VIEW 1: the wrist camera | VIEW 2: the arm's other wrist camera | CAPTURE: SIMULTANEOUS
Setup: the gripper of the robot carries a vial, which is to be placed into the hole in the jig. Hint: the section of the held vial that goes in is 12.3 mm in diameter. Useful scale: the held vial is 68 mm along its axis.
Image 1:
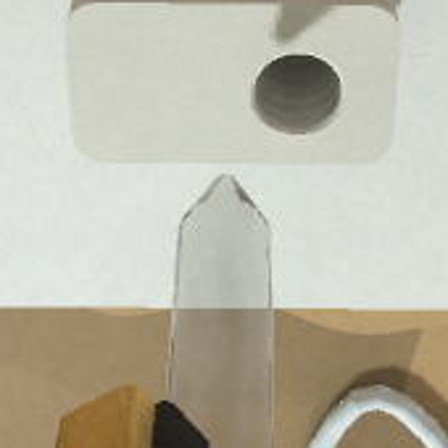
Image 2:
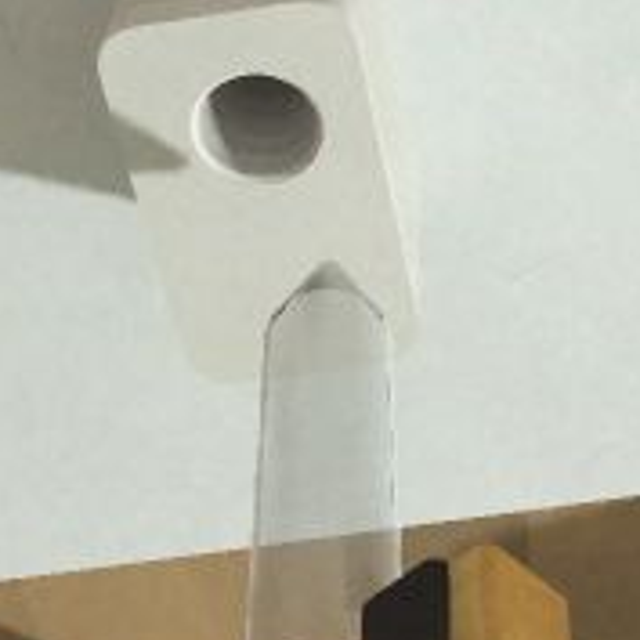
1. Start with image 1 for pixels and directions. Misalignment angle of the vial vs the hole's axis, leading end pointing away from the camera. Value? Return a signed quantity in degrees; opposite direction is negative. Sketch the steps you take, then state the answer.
If it were straight, the vial would be seen about 36° from end-on
It's seen about 39° from end-on
Its tail end leans 39 - 36 = 3° away from the camera, so its leading end points towards the camera
So: -3
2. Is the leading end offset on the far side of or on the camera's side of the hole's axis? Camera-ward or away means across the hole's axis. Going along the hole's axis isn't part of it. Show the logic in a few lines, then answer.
Image 1: leading end at (225,182), hole at (298,93)
Image 2: leading end at (328,273), hole at (257,129)
Let g be the gap along the axis, d the offset away from image 1's camera, and s the offset to the right in image 1
s ≈ -10.4 mm
In image 1 it looks 11.9 mm out along the axis: 0.53 g + 0.85 d + 0.04 s = 11.9
In image 2 it looks 13.4 mm out along the axis: 0.54 g - 0.3 d - 0.79 s = 13.4
Solving: g = 13.1 mm, d = 6.3 mm
So: far side
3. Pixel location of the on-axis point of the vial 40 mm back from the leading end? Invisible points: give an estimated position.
(219,405)
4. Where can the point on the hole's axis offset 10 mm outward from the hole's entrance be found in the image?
(299,132)
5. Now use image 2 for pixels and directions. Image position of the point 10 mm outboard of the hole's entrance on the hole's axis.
(248,182)
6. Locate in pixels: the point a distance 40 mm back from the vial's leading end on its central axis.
(325,561)
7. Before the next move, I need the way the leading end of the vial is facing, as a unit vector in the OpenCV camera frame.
[-0.05, -0.45, 0.89]
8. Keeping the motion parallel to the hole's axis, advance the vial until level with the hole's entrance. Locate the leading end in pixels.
(334,199)
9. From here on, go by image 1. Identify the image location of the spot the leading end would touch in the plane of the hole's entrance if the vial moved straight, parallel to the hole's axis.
(227,129)
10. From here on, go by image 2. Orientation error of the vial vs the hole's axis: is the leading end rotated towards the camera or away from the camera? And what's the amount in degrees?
away, 1°
